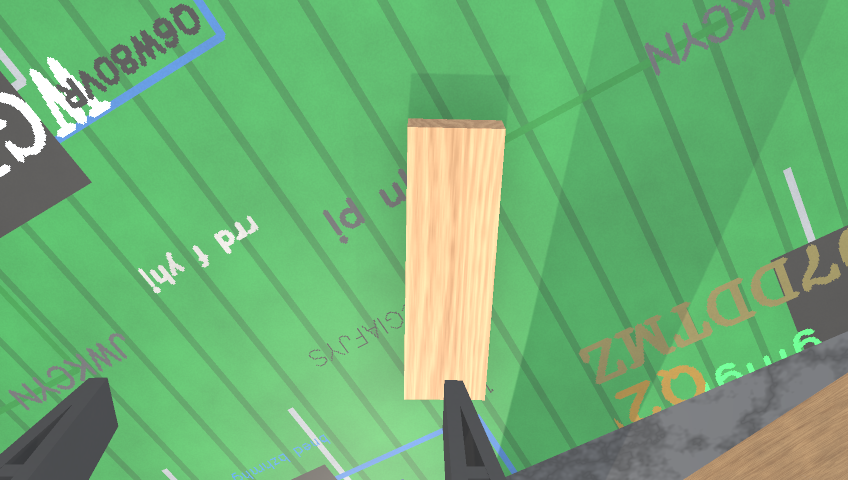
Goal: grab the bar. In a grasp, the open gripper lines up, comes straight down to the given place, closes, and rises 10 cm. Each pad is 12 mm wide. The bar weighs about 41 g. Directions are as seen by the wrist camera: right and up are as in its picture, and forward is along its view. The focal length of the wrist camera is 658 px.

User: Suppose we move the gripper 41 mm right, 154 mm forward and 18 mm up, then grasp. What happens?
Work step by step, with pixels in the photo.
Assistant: Open fingertips: [371, 274] and [525, 276]
Their height above the table: 8 mm
Way in: clear.
The fingers overlap it by 5 mm from their tips.
Width at the pads: 38 mm
Once gripped, the pads press on it head-on.
Weight: about 41 g
Center of mass: [449, 269], 2 mm horizontally from the middle of where it's gripped
The pads can hold that.
Answer: It's held firmly, and lifts cleanly.
